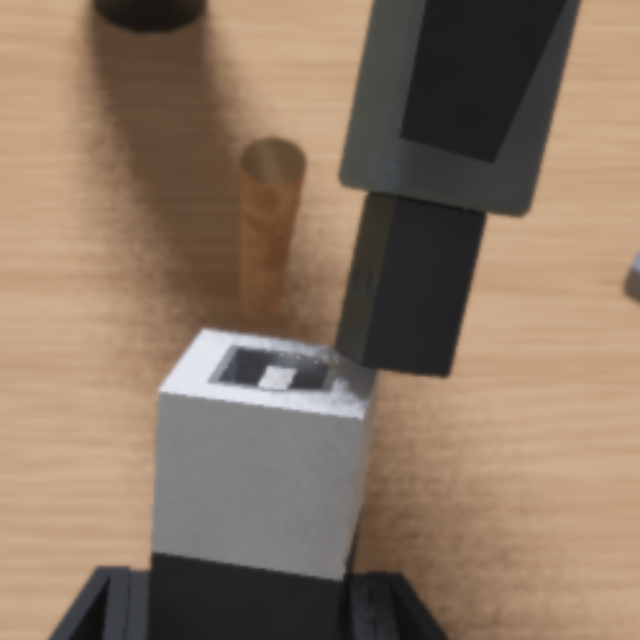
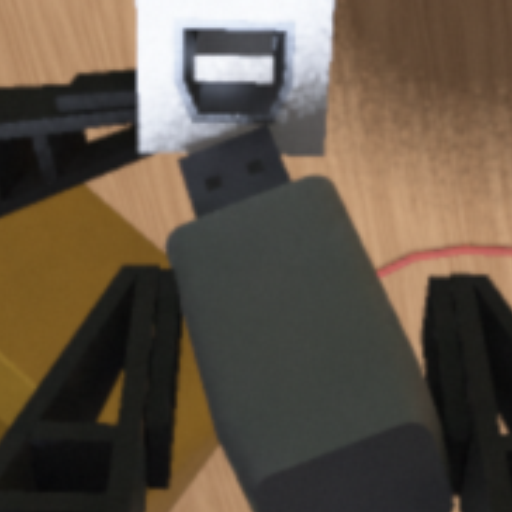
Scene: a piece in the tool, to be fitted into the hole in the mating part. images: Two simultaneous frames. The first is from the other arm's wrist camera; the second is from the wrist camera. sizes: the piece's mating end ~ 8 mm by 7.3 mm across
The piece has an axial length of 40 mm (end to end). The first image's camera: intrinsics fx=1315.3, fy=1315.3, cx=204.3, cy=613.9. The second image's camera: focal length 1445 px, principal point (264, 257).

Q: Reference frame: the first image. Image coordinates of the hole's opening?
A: (276, 370)
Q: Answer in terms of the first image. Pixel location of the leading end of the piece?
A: (392, 366)
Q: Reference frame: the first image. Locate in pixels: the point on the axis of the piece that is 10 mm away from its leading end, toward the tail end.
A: (422, 230)
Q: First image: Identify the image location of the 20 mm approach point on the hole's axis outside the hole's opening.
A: (303, 93)
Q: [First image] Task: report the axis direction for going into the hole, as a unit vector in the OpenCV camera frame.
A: [-0.06, 0.87, 0.49]
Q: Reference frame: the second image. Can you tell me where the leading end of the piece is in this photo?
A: (235, 174)
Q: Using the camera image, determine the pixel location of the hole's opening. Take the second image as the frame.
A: (233, 72)
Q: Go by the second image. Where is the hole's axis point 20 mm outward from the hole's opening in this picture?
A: (226, 183)
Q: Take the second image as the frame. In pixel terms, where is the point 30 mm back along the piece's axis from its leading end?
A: (319, 400)
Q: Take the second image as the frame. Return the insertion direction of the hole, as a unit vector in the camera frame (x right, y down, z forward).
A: [0.01, -0.50, 0.87]
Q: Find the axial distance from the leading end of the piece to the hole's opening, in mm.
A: 1 mm
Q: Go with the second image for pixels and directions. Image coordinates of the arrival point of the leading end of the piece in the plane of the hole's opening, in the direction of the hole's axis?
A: (235, 167)
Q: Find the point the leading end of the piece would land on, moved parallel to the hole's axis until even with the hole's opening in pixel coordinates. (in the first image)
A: (389, 384)
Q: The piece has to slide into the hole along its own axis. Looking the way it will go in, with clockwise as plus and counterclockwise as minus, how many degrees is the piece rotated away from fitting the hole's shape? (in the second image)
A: -20°
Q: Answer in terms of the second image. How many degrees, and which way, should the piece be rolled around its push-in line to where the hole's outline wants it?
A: 20° clockwise.
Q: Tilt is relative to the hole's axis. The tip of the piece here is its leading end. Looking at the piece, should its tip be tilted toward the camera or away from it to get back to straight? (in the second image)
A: away
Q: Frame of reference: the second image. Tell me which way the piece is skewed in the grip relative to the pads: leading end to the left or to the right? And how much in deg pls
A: left, 12°
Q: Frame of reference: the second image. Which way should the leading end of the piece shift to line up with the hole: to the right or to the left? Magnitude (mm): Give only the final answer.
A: left, 1 mm
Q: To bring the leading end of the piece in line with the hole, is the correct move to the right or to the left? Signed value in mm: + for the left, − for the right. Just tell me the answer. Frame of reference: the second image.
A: 1
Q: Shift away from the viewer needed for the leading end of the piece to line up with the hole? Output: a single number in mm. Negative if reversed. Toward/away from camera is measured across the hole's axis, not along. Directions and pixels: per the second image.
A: -9
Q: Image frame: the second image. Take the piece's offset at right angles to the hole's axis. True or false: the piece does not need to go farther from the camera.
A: True
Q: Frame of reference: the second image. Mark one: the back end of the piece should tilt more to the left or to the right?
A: left
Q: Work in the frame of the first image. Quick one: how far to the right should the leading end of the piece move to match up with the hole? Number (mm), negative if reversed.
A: -9
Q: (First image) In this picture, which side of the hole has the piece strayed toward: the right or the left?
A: It has strayed toward the right.
